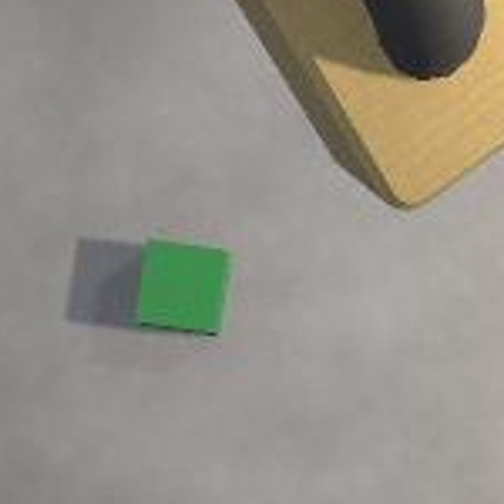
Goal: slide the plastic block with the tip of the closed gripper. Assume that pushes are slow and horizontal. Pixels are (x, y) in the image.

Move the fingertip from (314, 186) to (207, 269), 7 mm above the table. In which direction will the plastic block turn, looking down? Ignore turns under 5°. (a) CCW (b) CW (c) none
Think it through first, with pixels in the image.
In the image, it goes mostly left.
The center of mass is at (183, 288).
The push's line passes through the center of mass.
Pushing left, through the center of mass, slides it with almost no turn.
Answer: c
